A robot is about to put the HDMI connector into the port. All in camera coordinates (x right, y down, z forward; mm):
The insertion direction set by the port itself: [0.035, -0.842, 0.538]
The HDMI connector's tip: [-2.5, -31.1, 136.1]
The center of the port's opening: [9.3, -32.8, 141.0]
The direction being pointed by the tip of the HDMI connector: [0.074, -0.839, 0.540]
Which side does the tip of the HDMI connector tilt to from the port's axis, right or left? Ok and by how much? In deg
2° right
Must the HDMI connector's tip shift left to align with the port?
No
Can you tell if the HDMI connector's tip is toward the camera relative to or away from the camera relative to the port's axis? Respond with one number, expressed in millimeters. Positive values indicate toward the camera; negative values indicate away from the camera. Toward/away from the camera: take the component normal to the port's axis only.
3.2
